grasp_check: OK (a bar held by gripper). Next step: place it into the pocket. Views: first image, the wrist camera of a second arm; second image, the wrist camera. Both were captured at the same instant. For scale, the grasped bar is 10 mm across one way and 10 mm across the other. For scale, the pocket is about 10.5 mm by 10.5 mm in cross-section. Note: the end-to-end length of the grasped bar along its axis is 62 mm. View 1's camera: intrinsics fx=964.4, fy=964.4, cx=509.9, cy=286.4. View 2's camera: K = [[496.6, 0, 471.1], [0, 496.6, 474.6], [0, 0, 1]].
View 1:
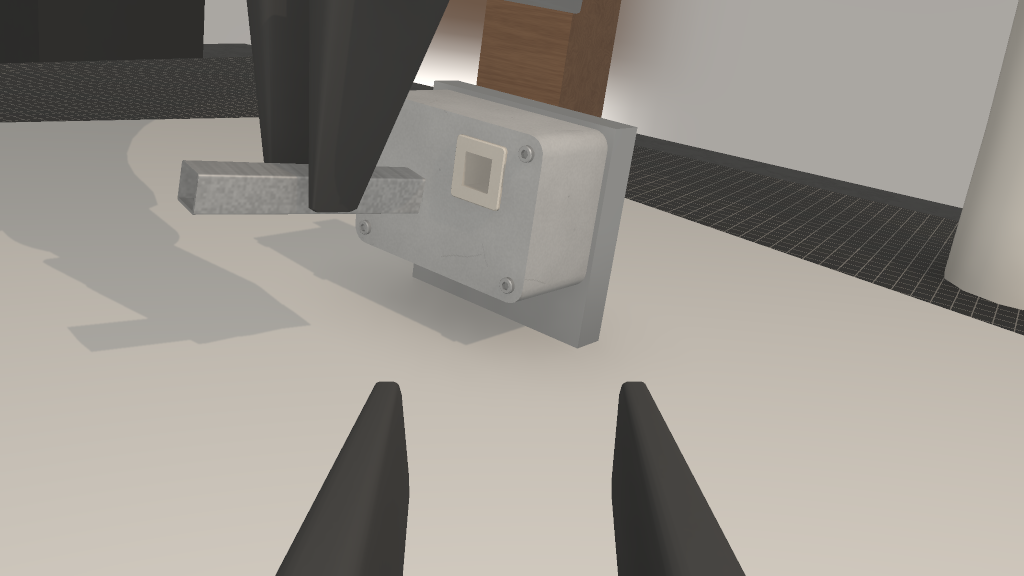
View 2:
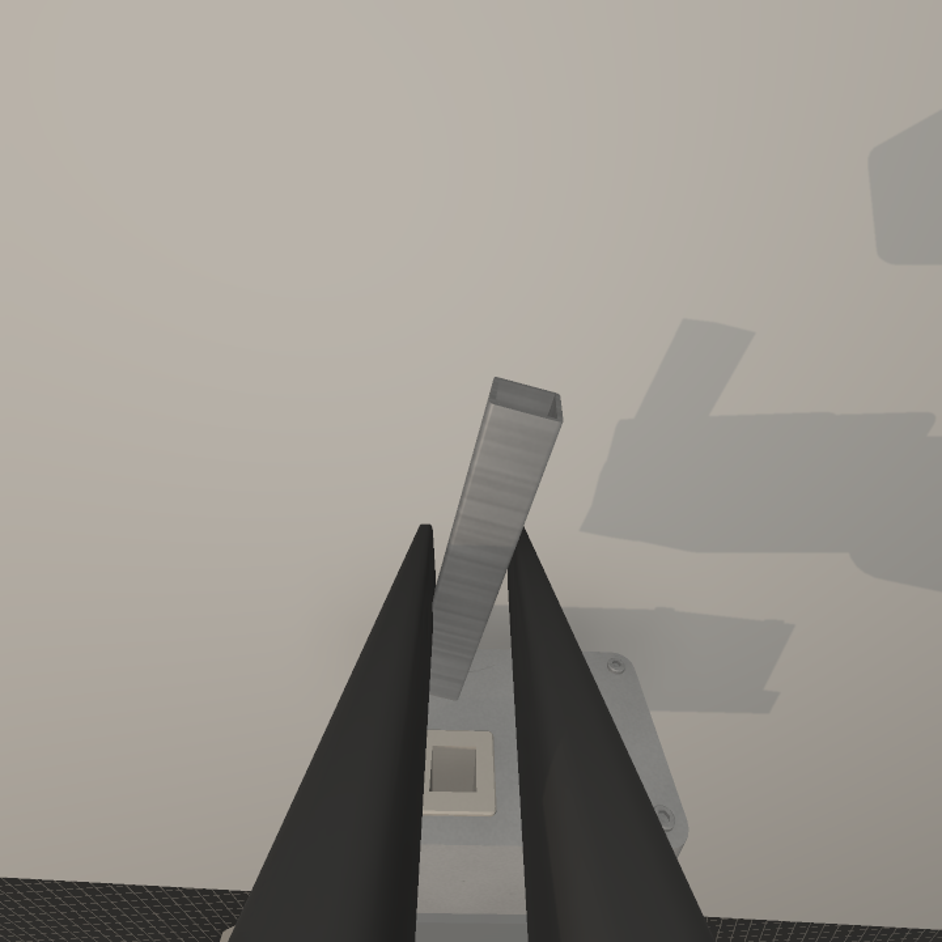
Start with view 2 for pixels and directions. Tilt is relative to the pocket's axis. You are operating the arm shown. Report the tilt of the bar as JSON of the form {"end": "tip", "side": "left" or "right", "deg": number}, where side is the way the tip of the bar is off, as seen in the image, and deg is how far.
{"end": "tip", "side": "left", "deg": 11}
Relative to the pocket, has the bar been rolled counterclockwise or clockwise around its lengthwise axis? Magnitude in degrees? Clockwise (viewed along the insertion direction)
clockwise, 6°
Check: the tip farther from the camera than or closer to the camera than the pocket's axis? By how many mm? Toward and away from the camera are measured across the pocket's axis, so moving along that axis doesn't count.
farther, 1.5 mm
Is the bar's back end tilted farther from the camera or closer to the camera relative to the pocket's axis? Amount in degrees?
closer, 3°
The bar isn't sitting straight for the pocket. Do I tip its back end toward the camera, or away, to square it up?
Away
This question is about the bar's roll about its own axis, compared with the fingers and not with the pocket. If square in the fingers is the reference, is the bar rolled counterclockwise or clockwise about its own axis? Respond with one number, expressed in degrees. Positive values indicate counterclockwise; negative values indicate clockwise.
-6
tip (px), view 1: [412, 190]
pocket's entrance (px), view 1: [476, 172]
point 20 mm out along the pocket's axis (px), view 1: [429, 178]
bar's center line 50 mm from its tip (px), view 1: [238, 187]
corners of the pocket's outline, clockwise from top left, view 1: [465, 151], [492, 159], [487, 194], [461, 185]
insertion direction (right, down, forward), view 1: [0.63, -0.17, 0.75]
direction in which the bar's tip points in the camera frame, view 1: [0.76, -0.05, 0.65]
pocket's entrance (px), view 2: [453, 768]
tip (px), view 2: [437, 673]
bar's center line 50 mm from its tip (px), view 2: [502, 471]
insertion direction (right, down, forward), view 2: [-0.04, 0.87, 0.49]
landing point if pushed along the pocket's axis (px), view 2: [436, 761]
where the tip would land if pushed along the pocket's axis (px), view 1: [486, 180]
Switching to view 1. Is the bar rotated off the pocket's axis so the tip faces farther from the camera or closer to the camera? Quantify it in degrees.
closer, 9°
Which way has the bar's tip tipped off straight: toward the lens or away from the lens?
Toward the lens, by 9°.
